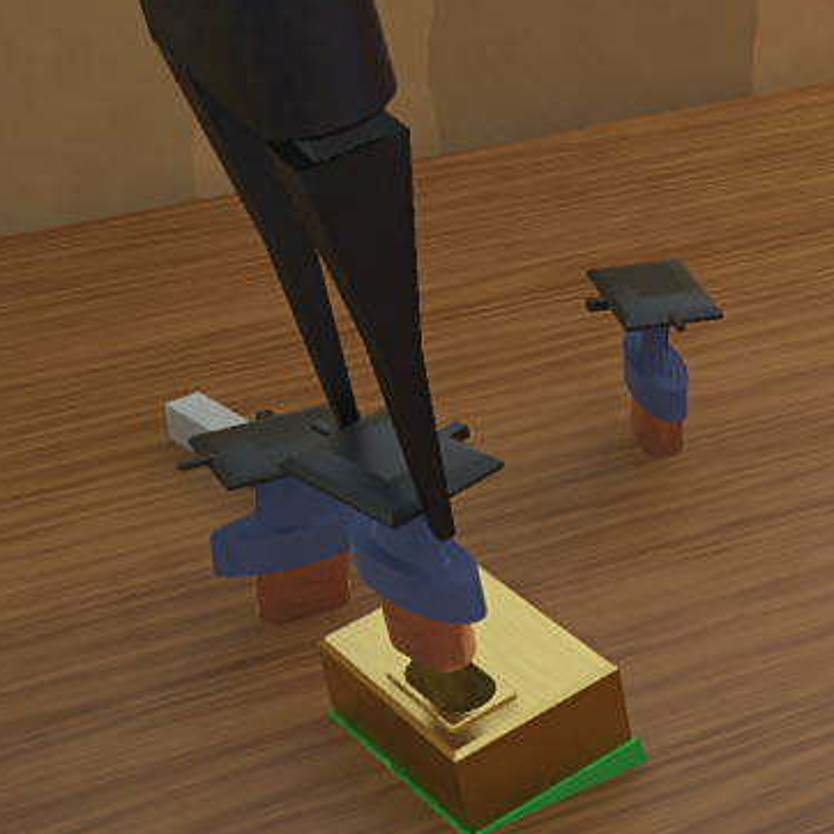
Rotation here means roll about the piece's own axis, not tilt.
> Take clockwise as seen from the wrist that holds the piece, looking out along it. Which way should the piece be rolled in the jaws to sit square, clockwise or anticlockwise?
Clockwise
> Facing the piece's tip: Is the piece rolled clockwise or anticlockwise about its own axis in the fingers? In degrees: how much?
13.0° clockwise
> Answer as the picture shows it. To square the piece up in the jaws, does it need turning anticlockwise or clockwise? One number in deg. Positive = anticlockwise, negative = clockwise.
-13.0
